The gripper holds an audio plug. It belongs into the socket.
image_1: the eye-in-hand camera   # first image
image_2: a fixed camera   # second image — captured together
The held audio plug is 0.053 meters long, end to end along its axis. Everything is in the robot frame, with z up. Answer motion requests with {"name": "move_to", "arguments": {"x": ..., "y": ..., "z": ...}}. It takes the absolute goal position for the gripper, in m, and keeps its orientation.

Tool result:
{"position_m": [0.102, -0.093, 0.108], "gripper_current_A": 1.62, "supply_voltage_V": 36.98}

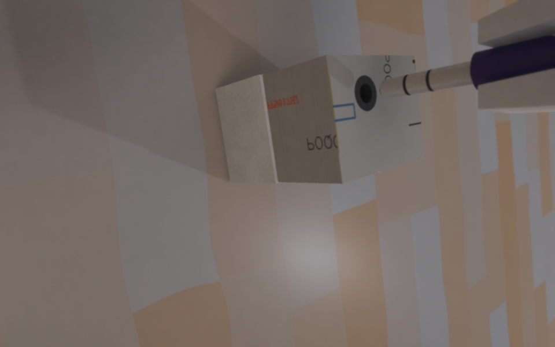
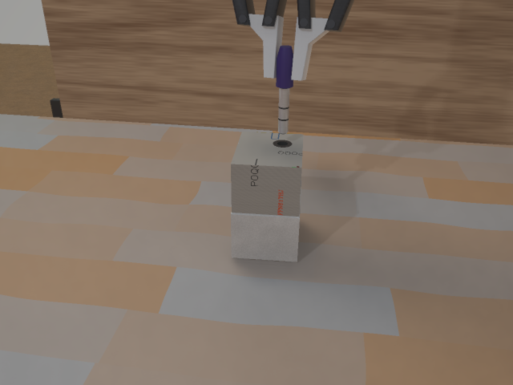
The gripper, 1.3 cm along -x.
{"name": "move_to", "arguments": {"x": 0.089, "y": -0.093, "z": 0.108}}
